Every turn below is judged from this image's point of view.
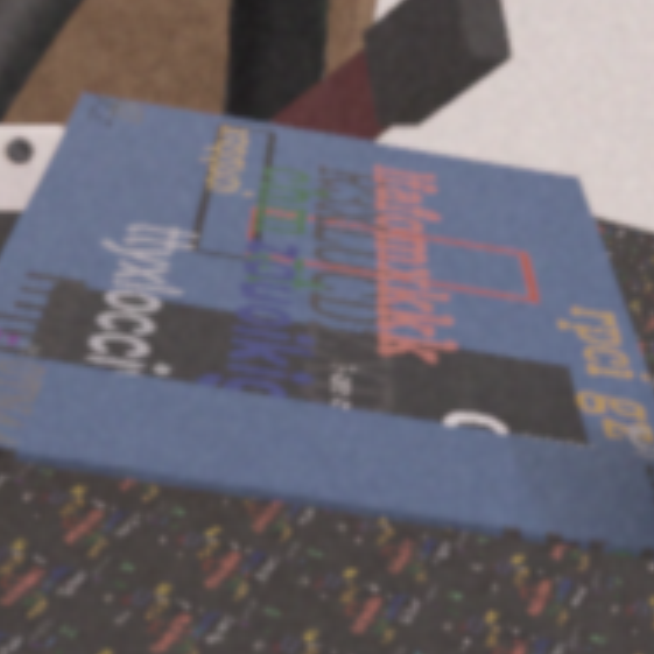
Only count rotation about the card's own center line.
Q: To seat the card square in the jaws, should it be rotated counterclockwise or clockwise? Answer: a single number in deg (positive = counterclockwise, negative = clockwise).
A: 6
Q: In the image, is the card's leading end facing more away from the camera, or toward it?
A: away
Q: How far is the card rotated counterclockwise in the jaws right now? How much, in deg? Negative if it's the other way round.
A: -6
